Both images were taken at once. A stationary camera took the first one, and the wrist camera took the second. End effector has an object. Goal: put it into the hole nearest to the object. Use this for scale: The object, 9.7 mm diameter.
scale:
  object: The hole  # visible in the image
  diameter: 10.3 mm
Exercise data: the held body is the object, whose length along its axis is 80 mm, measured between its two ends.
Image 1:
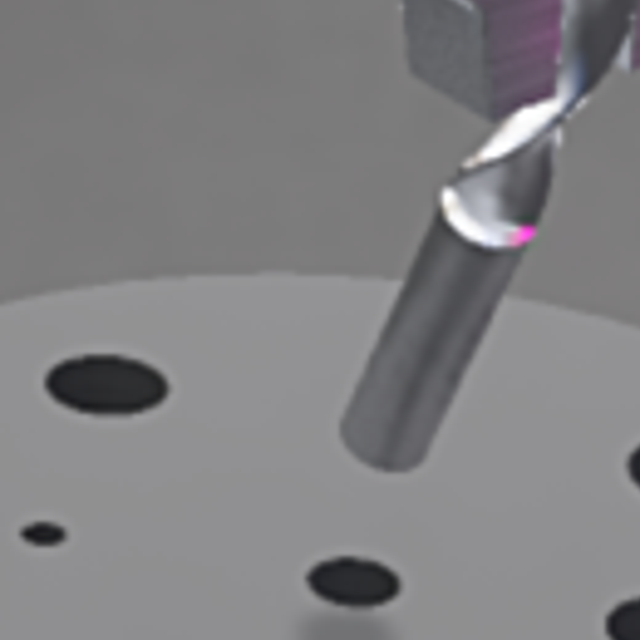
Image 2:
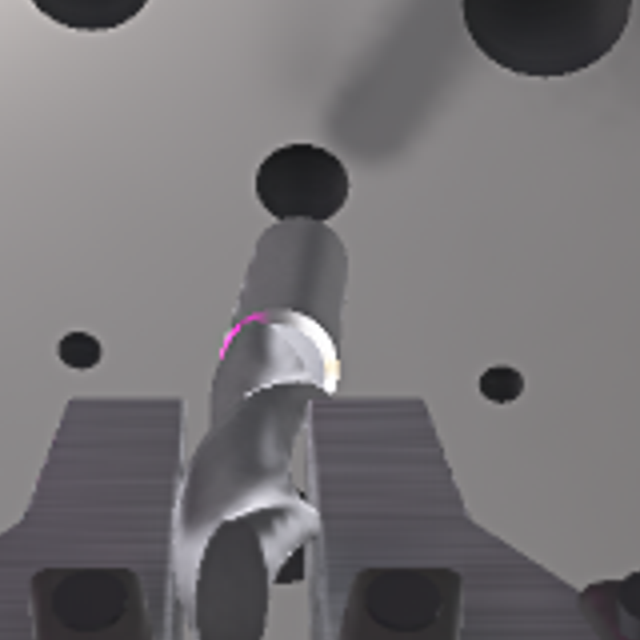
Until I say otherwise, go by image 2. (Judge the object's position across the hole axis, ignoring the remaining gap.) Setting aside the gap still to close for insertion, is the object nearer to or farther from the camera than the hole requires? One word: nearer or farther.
nearer

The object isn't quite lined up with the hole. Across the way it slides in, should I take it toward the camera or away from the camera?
away
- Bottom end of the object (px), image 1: x=380, y=444
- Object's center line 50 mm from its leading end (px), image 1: x=541, y=101

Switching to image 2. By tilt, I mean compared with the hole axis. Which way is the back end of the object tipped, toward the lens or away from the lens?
Toward the lens

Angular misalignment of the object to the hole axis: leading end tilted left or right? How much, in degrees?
Right, 2°

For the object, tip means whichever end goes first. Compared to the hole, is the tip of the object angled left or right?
Right.
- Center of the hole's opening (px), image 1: x=353, y=582
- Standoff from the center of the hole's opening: 18.6 mm
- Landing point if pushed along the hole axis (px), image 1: x=364, y=593
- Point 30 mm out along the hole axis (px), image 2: x=290, y=352
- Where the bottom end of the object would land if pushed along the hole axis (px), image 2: x=306, y=166
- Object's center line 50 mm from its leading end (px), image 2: x=266, y=430
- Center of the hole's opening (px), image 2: x=302, y=184
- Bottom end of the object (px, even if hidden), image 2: x=300, y=262
